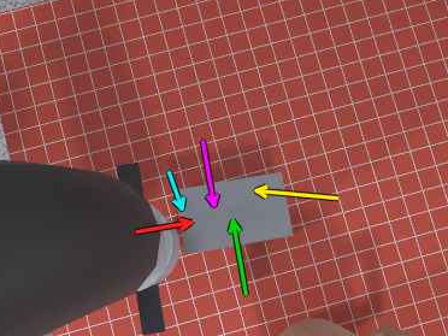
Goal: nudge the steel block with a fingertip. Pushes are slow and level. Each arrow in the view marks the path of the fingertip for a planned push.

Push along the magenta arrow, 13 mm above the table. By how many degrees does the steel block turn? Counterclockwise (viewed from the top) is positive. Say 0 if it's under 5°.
19

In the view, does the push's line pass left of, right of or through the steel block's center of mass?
Left of it

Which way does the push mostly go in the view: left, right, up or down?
down
